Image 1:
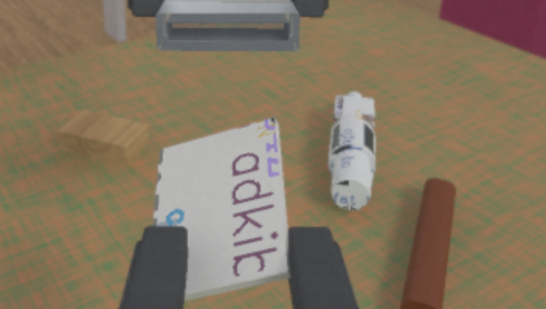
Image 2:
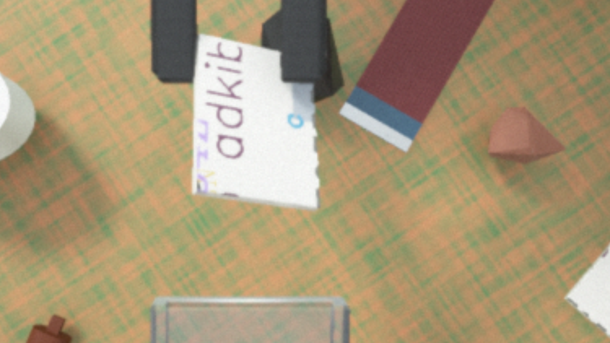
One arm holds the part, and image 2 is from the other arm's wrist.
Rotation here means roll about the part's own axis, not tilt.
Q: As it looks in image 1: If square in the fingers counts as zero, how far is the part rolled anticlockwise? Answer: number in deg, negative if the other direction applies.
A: +22.4

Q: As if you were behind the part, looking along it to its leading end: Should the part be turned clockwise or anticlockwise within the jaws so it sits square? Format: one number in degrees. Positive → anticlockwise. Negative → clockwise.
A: -22.4

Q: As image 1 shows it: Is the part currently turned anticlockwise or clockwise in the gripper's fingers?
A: anticlockwise
